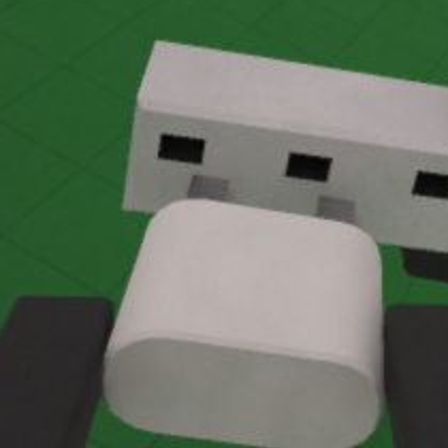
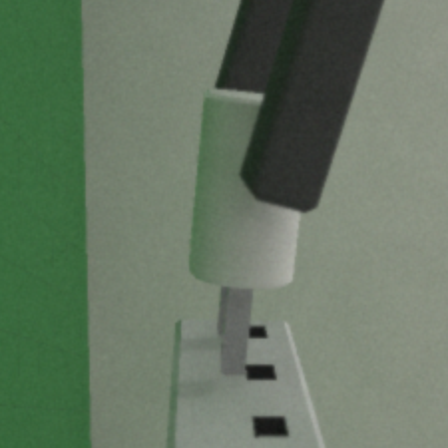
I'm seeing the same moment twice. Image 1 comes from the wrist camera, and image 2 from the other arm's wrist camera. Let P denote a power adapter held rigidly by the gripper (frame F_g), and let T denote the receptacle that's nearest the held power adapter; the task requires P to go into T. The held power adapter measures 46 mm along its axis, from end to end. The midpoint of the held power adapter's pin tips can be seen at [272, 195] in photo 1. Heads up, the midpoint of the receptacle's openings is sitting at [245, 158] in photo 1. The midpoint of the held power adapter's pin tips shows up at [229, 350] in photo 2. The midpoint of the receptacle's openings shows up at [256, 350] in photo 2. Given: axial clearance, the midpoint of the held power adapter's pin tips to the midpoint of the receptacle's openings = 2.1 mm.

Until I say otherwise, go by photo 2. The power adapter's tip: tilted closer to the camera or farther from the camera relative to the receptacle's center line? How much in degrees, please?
Closer, 3°
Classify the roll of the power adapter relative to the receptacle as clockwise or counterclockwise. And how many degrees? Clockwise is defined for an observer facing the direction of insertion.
0°
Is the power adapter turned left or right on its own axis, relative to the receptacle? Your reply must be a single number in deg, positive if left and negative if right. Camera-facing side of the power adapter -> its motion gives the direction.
0
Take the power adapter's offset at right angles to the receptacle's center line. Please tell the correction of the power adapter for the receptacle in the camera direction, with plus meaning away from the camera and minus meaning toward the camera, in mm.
+6 mm
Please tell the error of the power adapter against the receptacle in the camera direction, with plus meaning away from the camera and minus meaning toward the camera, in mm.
-6 mm
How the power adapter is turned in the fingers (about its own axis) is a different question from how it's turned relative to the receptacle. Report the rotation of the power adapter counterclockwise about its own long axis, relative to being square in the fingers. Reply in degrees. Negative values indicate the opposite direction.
-6
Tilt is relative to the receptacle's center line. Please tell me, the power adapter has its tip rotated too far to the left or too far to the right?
Too far to the left.
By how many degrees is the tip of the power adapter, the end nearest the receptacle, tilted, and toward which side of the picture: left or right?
3° to the left
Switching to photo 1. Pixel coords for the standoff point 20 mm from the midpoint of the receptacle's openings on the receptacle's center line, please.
[235, 233]
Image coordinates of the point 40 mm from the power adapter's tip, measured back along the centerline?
[248, 362]
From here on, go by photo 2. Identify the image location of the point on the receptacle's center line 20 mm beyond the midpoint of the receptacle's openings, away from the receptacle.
[262, 248]
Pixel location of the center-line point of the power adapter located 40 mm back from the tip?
[251, 132]
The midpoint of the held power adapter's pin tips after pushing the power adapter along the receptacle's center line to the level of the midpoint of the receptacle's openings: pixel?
[228, 361]
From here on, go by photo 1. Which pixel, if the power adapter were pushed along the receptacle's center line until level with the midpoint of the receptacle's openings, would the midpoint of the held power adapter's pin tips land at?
[273, 188]
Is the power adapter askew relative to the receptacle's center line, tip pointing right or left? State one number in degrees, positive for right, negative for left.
2
